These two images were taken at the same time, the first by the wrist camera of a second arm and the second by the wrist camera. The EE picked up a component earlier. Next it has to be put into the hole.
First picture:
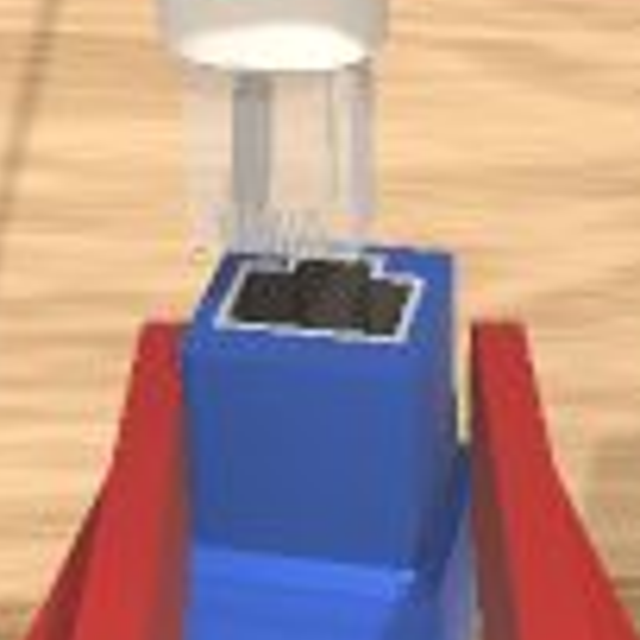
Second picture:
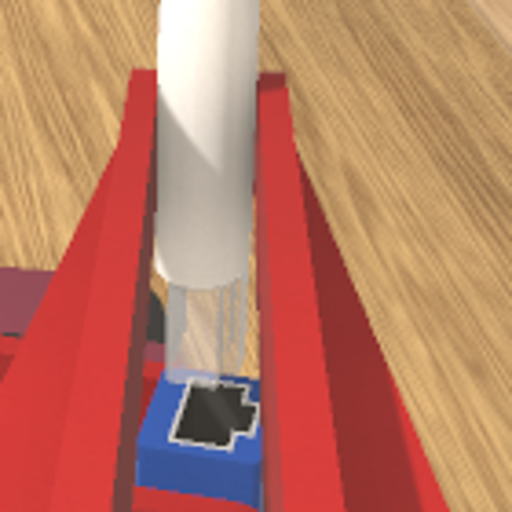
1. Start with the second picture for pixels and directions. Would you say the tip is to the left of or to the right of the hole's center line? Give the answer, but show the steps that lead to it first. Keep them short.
Tip at (200, 359), hole at (210, 412)
Gap along the axis ≈ 6.4 mm
Pushed straight in, it lands at (199, 401)
Its miss has a component of 10.7 px to the left
Scale that way ≈ 7.56 px/mm
Offset = 10.7 / 7.56 = 1.4 mm
Answer: Left

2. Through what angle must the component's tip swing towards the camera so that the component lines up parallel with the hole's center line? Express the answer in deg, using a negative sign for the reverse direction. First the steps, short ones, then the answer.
If it were straight, the component would be seen about 54° from end-on
It's seen about 55° from end-on
Its rear end leans 55 - 54 = 1° further from the camera, so its tip points nearer to the camera
Answer: -1
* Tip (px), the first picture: (284, 233)
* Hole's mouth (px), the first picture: (320, 301)
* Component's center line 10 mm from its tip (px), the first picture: (277, 104)
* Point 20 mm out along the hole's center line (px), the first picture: (310, 46)
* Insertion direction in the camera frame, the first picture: [0.03, 0.90, 0.43]
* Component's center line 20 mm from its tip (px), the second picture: (204, 224)
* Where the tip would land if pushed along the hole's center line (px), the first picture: (287, 313)

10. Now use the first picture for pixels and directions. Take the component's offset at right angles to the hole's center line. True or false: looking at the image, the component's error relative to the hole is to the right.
False

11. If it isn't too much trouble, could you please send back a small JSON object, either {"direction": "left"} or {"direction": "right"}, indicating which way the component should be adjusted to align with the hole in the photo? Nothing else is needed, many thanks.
{"direction": "right"}

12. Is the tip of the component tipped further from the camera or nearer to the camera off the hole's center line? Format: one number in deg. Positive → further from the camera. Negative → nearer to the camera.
0
